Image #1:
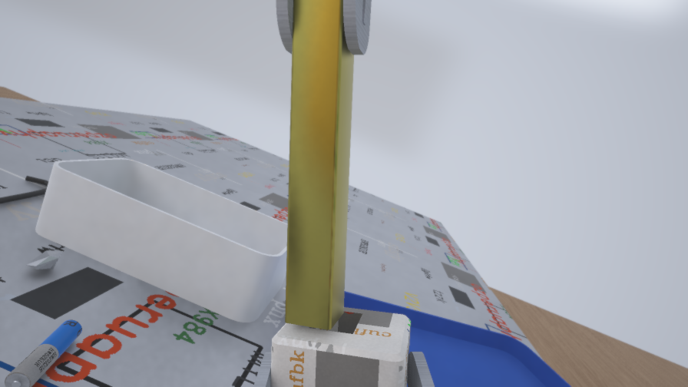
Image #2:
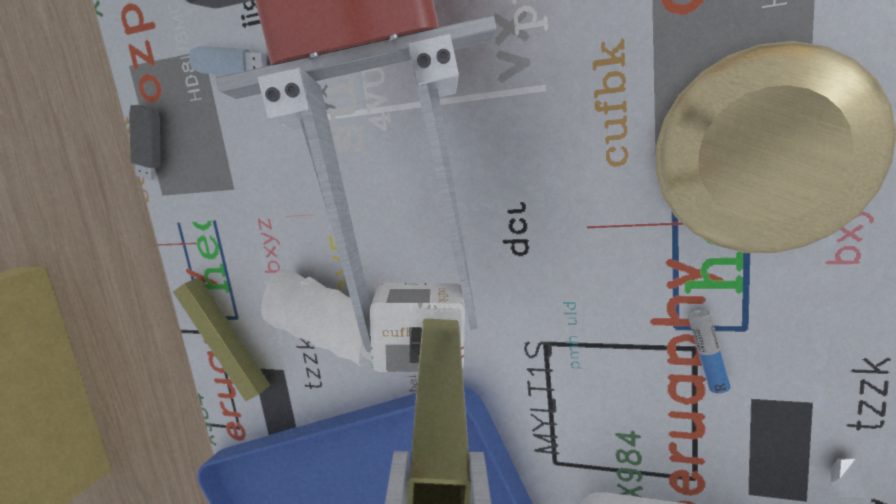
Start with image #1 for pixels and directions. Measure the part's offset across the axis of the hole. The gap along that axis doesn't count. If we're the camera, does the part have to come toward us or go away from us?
away from us
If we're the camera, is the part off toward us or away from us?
toward us
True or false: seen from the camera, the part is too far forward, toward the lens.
True
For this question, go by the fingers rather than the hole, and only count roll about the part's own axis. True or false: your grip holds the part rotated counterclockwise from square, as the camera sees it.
False
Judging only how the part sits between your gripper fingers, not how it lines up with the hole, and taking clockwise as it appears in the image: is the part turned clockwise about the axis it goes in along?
Yes
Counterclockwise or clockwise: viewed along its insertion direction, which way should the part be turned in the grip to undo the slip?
It should be turned counterclockwise in the grip.
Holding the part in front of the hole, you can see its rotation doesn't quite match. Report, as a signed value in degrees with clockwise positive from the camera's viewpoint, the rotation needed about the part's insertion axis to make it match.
-3 degrees
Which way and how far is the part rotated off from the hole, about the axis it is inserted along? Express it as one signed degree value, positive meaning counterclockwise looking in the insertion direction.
-3°
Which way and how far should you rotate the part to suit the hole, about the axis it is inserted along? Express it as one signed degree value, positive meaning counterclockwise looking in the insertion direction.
+3°
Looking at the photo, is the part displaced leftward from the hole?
Yes
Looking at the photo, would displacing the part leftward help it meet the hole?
No
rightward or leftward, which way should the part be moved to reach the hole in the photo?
rightward
